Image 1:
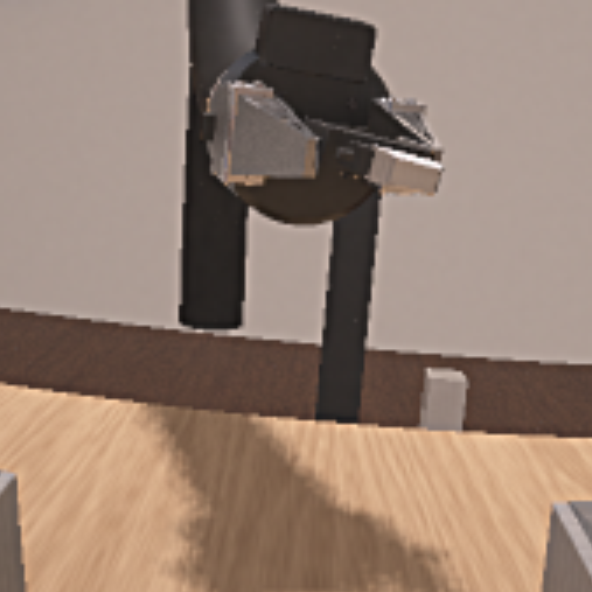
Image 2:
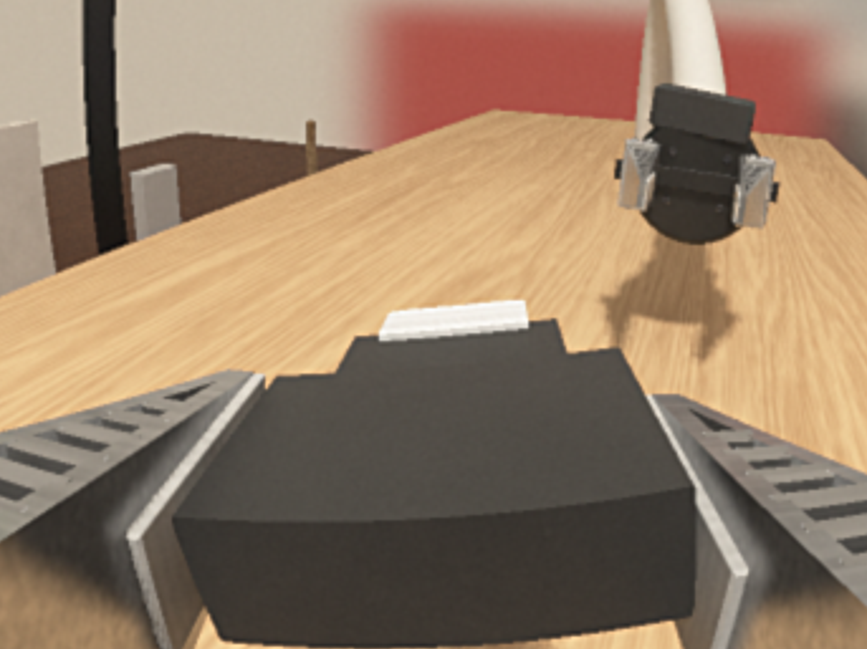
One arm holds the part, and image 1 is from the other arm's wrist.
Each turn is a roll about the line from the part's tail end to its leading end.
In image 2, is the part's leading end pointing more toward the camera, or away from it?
away

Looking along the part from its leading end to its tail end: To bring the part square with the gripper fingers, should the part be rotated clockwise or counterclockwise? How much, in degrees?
counterclockwise, 9°
